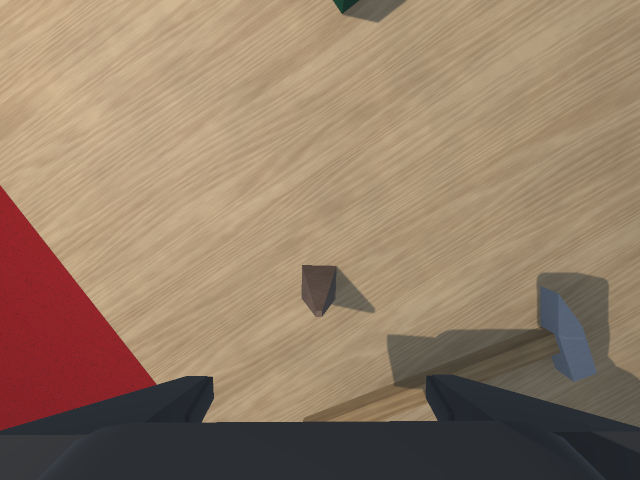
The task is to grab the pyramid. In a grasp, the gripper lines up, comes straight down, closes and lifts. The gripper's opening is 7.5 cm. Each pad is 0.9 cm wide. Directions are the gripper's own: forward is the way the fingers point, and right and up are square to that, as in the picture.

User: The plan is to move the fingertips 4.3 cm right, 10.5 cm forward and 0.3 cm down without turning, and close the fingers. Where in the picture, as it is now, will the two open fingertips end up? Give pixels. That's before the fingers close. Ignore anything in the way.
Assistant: (327, 298) and (436, 297)

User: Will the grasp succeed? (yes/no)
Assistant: no
